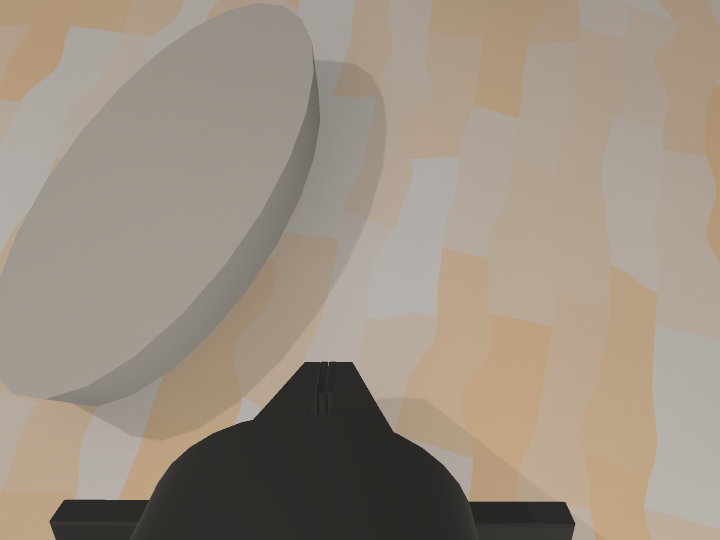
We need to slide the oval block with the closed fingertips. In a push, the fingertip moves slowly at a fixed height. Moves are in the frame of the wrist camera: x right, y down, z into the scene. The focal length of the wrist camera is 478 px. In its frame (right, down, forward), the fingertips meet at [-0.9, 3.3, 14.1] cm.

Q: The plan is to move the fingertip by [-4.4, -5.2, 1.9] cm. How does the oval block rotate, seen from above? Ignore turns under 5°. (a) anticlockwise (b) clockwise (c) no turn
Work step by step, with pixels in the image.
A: The push goes from [329, 381] to [202, 214].
In the image, it goes mostly up.
The center of mass is at [183, 190]. Projected to the push's height, it's at [179, 185].
The push's line passes through the center of mass.
Pushing up, through the center of mass, slides it with almost no turn.
Answer: c

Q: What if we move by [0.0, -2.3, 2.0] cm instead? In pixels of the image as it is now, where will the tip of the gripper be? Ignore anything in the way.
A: [333, 298]

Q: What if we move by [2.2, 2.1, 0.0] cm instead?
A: [405, 450]

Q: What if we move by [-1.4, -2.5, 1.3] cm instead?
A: [287, 293]

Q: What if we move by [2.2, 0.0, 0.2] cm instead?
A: [402, 379]
